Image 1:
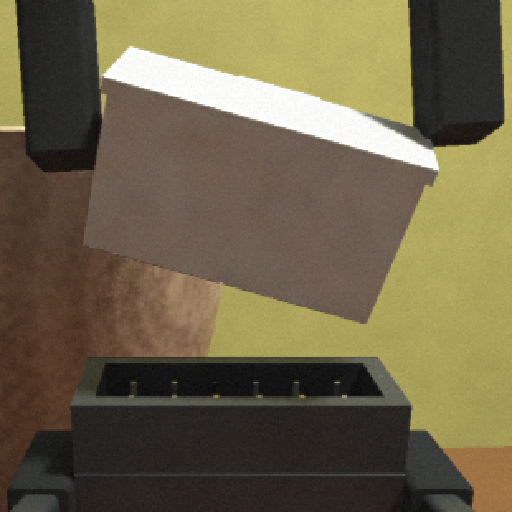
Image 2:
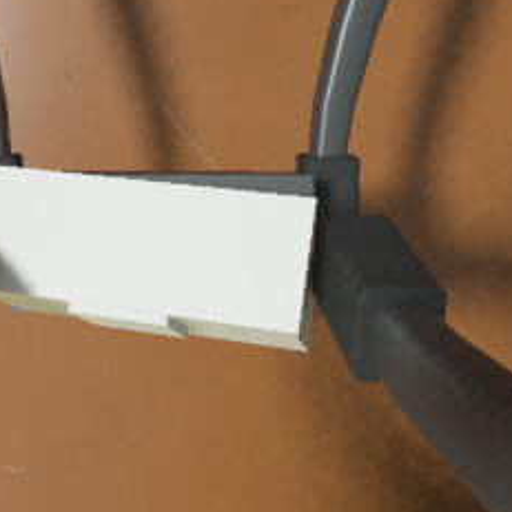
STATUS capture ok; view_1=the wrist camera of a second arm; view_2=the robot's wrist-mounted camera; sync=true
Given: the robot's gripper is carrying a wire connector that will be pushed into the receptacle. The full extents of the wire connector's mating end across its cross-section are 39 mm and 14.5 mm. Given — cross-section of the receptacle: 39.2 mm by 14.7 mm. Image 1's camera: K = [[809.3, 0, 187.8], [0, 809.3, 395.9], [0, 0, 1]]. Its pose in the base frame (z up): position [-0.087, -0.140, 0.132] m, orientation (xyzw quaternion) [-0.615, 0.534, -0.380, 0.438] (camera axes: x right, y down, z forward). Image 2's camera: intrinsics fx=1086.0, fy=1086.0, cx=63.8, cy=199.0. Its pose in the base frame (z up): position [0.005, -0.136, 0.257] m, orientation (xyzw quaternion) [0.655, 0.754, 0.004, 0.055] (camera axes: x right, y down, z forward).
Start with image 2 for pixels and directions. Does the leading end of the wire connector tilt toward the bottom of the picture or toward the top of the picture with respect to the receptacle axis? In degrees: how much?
16° down
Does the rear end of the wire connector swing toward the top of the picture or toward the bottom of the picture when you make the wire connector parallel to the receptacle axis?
down
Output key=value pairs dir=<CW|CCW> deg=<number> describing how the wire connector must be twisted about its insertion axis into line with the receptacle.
dir=CCW deg=7
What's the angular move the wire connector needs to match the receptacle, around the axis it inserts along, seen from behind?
7 degrees counterclockwise
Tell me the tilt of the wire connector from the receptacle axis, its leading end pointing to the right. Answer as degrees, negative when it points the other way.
13
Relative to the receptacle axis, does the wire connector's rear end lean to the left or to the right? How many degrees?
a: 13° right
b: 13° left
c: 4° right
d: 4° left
b
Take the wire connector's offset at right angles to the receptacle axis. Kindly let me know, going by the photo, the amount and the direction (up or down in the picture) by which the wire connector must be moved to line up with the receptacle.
Up, 2.8 mm
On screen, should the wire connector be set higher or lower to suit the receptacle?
higher
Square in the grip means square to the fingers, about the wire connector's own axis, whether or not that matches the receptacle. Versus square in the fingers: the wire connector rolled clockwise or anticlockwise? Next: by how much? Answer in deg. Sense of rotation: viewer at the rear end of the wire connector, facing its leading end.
10° clockwise
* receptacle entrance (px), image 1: (236, 379)
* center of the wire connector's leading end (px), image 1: (230, 262)
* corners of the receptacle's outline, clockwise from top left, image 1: (105, 363), (363, 363), (385, 397), (94, 397)
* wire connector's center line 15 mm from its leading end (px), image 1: (259, 160)
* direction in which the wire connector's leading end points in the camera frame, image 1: [-0.22, 0.77, 0.59]
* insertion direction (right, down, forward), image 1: [0.00, 0.94, 0.35]
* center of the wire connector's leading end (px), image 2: (167, 276)
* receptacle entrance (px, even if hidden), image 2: (158, 244)
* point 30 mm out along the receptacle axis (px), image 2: (160, 266)
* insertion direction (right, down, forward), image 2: [0.08, -0.05, 1.00]
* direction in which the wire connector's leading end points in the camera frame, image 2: [0.29, 0.24, 0.93]
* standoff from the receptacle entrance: 16.4 mm
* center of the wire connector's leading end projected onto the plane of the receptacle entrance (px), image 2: (166, 262)
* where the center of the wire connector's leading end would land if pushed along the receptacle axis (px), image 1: (228, 372)
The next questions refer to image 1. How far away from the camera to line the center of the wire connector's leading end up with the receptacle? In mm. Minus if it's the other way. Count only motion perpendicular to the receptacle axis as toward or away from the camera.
-2.7
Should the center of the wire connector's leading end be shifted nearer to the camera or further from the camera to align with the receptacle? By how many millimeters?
2.7 mm nearer
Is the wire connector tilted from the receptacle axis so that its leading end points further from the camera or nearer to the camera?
further
